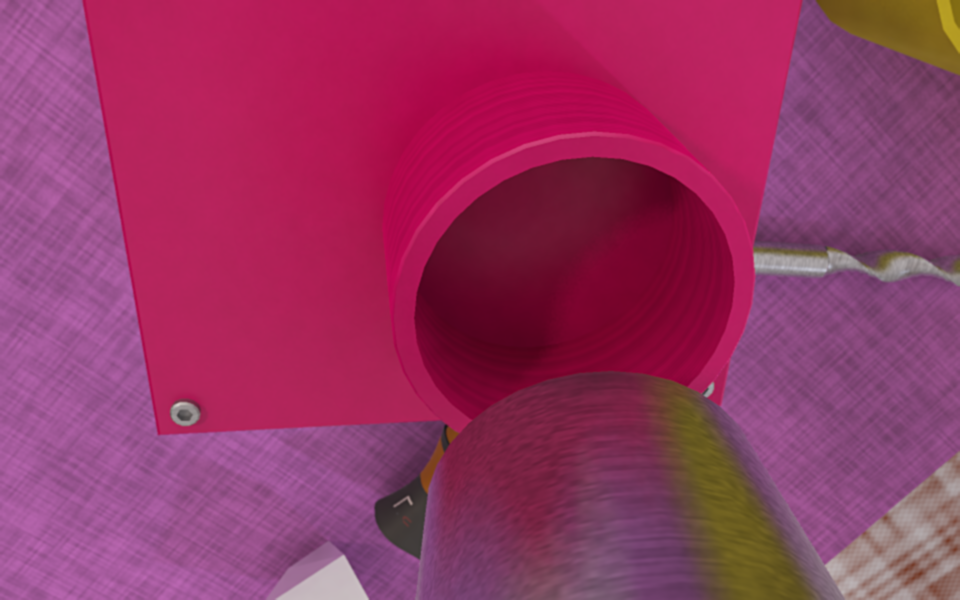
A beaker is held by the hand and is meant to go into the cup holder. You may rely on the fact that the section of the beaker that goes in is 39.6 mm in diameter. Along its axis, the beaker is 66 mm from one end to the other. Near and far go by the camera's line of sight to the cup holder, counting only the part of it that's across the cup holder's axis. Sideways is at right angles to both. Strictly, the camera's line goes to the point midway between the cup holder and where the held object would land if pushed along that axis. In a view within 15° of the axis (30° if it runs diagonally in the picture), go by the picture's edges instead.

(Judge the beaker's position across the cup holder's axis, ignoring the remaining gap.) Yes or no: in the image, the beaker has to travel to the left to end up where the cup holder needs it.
No
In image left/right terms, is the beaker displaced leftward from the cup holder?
Yes
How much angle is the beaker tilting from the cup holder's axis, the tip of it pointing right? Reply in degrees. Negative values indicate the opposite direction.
5
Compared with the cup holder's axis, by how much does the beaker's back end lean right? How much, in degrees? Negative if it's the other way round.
-5
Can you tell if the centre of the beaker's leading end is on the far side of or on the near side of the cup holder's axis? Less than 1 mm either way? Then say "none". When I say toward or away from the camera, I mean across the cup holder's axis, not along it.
Far side
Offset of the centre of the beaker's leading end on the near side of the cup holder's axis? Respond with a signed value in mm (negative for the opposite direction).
-11.6
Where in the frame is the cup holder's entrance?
[577, 311]
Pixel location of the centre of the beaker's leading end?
[593, 509]
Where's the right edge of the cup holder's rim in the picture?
[730, 250]
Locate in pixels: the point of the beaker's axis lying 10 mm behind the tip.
[607, 573]
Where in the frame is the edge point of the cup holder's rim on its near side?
[523, 171]
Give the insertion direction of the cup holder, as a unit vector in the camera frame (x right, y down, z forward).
[-0.13, -0.48, 0.87]
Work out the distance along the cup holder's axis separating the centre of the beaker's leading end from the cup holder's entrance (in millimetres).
23.5 mm
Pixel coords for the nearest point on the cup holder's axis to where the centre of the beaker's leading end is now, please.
[624, 415]
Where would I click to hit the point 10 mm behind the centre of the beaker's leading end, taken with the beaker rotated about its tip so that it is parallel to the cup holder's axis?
[615, 572]
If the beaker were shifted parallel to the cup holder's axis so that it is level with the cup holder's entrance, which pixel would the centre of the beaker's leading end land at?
[552, 395]
